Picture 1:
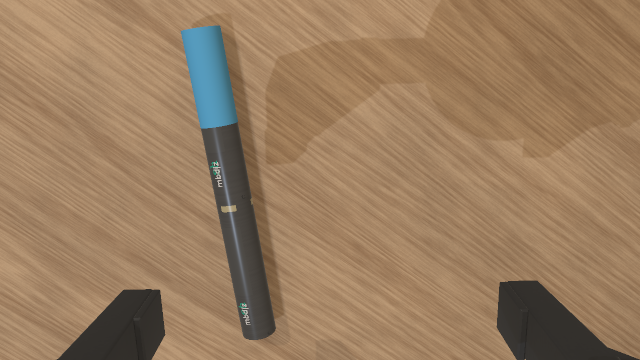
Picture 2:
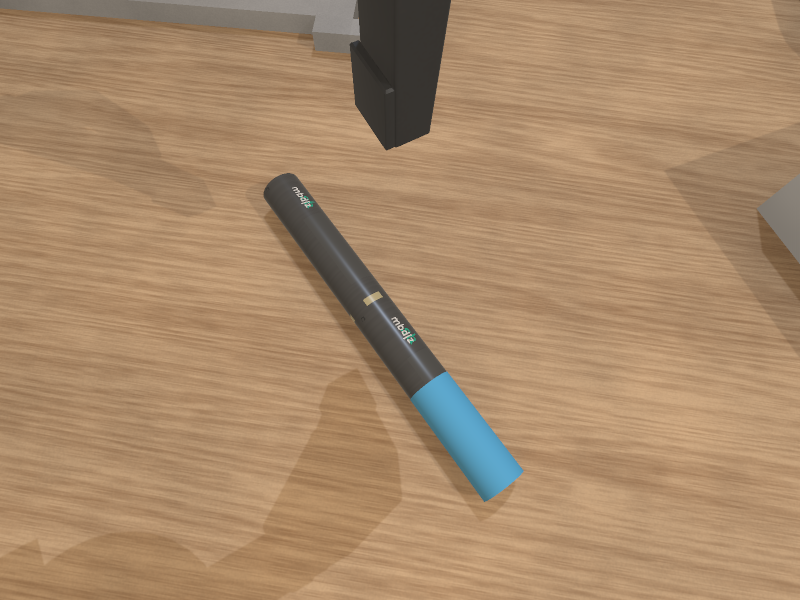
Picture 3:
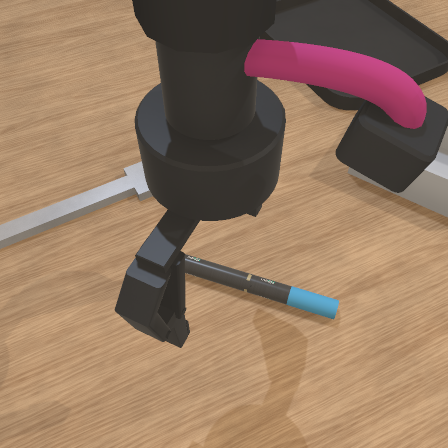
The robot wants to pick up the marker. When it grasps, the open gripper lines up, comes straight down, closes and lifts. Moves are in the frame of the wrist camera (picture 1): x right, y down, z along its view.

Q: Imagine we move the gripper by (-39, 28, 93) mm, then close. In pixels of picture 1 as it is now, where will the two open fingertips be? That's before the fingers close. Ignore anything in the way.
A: (141, 320) and (347, 315)

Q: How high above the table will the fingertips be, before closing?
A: 6 mm

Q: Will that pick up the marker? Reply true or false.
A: true
